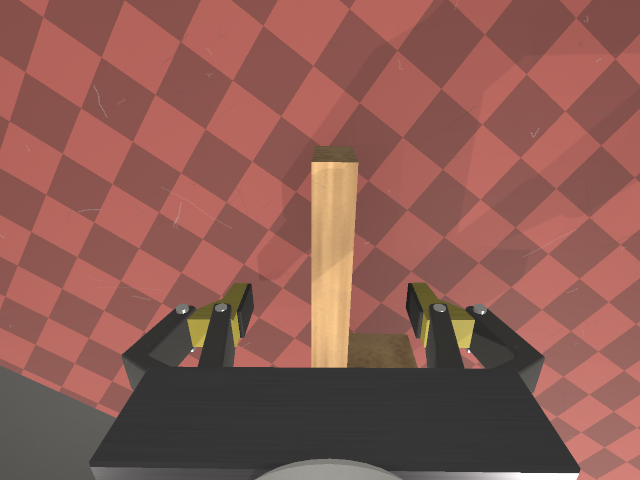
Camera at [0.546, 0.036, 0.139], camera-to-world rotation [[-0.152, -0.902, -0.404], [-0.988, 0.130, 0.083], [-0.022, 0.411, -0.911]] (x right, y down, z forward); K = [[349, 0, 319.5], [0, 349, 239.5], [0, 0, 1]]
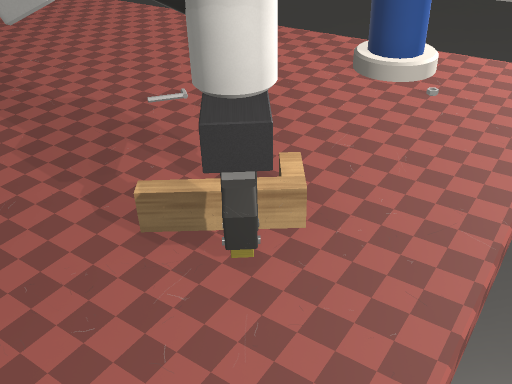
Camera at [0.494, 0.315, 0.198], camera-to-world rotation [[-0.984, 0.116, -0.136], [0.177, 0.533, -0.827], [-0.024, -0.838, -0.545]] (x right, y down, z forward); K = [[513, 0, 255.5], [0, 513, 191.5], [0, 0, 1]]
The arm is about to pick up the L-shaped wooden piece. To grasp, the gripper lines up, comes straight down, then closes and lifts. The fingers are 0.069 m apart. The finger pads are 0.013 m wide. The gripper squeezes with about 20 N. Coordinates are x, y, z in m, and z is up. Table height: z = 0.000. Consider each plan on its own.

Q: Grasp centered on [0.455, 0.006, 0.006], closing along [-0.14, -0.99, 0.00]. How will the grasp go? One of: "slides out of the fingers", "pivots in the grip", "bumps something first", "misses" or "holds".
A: bumps something first

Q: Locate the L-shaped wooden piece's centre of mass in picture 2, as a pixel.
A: [238, 199]

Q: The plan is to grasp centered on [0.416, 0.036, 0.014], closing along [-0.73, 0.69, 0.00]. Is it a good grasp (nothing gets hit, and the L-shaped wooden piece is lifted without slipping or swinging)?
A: Yes

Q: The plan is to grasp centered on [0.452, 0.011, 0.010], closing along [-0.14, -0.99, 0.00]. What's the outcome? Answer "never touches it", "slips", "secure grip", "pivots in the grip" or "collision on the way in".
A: collision on the way in

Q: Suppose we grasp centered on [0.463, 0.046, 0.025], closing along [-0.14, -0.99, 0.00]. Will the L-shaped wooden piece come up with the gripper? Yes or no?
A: Yes

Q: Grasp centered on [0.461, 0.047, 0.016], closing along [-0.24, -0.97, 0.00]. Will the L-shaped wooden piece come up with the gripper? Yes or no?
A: Yes

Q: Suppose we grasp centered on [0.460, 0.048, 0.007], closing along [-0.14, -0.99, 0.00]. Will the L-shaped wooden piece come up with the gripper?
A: Yes

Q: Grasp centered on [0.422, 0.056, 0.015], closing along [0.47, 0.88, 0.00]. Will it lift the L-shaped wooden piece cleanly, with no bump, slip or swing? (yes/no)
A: no
